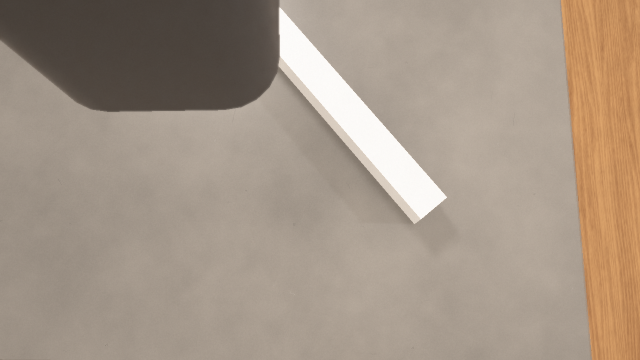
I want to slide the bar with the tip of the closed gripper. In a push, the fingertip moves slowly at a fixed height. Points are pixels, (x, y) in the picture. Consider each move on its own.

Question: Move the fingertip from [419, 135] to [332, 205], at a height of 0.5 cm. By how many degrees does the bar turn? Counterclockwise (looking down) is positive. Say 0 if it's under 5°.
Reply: -35

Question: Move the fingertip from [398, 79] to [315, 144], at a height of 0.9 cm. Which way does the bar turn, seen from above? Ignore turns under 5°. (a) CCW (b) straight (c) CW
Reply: c

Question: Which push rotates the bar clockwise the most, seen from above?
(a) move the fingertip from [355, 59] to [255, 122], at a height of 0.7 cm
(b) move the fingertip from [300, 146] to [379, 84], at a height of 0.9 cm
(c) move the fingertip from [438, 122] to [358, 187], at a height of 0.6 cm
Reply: (c)

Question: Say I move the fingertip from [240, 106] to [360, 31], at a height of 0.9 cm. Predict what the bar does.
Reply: It slides, and turns clockwise by about 40° (seen from above).

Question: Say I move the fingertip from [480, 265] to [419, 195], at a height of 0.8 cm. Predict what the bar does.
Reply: It slides along with almost no turn.
